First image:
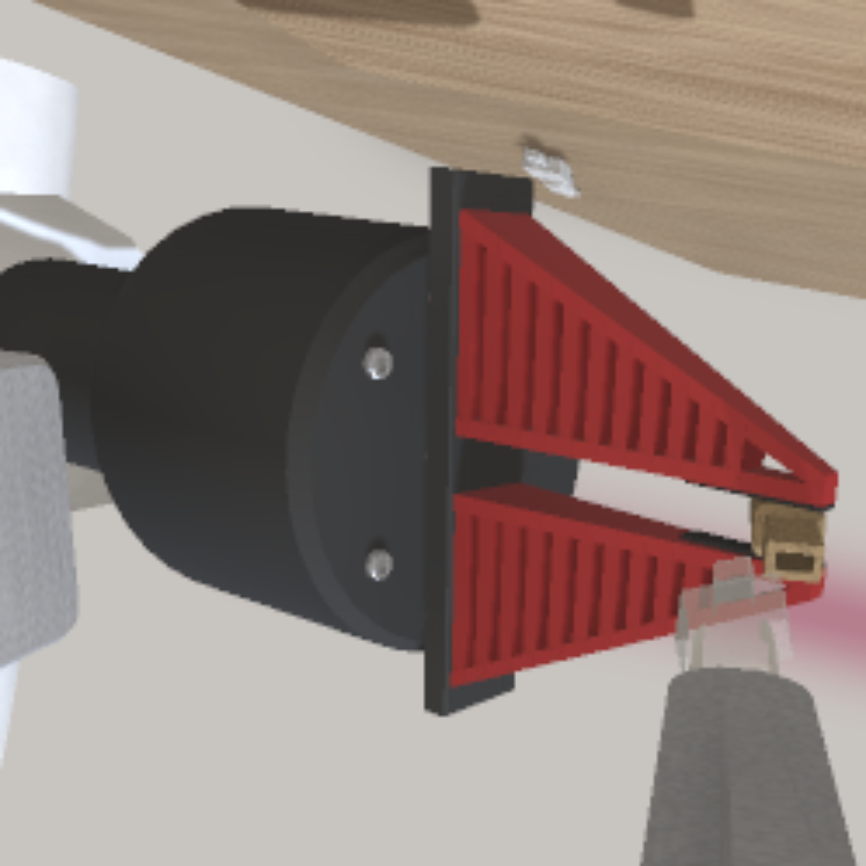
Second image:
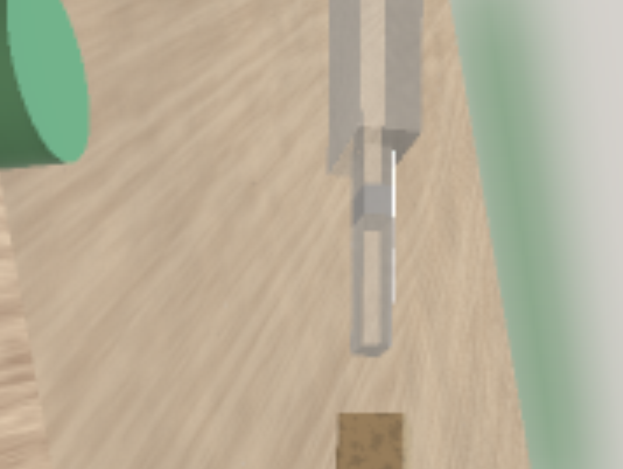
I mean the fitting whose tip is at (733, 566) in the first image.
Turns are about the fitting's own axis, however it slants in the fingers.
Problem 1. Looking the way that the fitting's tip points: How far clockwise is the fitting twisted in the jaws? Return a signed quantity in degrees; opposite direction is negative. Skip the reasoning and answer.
-17.2
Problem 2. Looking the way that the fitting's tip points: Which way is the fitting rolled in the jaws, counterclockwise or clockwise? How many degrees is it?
17.2 degrees counterclockwise
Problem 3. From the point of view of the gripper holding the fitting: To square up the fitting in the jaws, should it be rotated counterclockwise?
no
